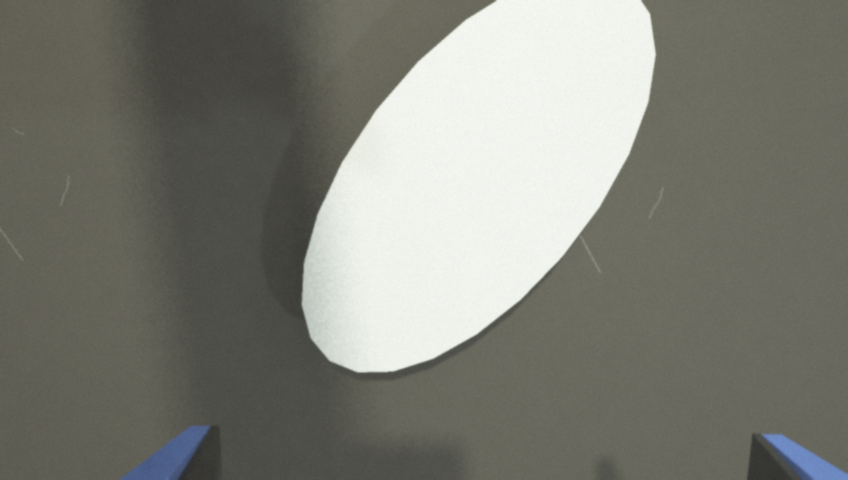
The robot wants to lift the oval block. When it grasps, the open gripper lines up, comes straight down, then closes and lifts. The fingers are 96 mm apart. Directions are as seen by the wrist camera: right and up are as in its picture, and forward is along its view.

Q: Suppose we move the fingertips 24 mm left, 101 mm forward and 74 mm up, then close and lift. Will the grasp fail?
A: Yes

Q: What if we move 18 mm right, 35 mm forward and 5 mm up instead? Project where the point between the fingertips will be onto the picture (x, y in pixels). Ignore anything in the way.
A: [549, 393]
